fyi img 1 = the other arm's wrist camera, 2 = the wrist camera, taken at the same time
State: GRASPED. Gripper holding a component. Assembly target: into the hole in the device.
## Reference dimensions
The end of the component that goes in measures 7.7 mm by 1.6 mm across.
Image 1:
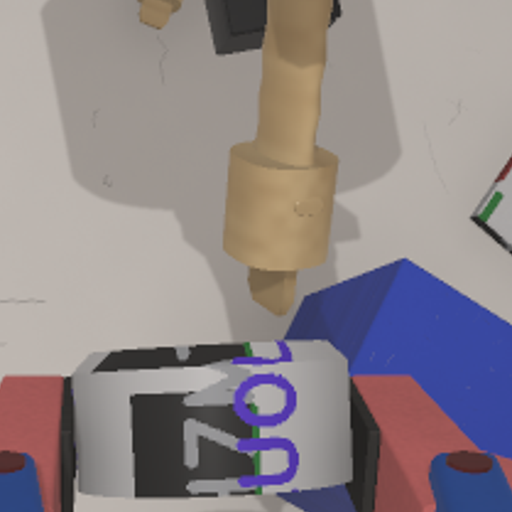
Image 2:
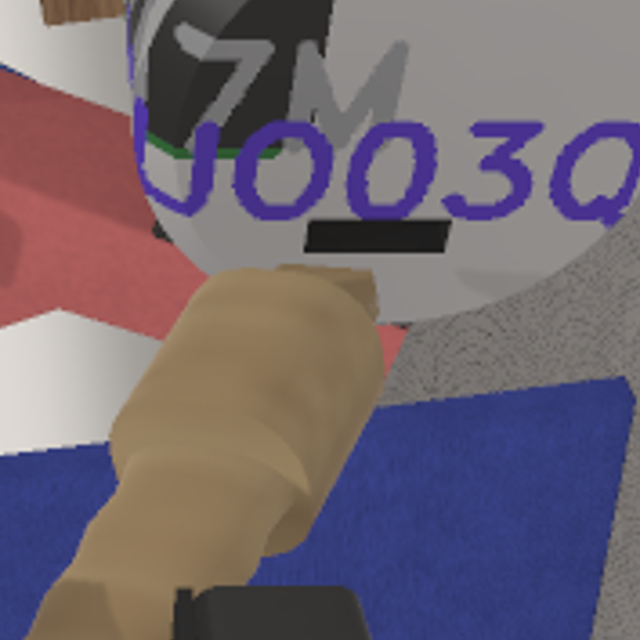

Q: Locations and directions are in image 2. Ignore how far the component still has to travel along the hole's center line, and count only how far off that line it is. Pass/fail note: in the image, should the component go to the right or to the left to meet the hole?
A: To the right

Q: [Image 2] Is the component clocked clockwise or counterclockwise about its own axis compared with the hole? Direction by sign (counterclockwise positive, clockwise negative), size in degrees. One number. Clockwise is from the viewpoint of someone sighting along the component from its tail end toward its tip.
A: 16

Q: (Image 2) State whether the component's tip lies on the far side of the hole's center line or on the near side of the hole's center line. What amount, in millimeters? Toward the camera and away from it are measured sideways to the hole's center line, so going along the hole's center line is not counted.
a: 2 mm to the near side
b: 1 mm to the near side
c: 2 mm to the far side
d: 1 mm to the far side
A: a

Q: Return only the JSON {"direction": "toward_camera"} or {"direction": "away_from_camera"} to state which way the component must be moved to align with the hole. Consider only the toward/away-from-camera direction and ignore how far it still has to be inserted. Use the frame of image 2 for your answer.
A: {"direction": "away_from_camera"}
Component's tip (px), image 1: (268, 307)
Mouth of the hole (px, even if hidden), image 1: (267, 344)
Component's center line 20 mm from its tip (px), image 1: (285, 139)
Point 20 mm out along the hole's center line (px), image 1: (259, 179)
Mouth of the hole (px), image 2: (377, 235)
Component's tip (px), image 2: (328, 274)
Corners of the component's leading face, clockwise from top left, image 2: (283, 263), (372, 270), (374, 286), (286, 279)
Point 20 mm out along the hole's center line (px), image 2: (420, 475)
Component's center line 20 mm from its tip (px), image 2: (198, 499)
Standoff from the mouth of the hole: 4 mm
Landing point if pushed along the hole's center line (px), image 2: (321, 227)
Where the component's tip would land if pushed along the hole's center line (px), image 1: (270, 343)
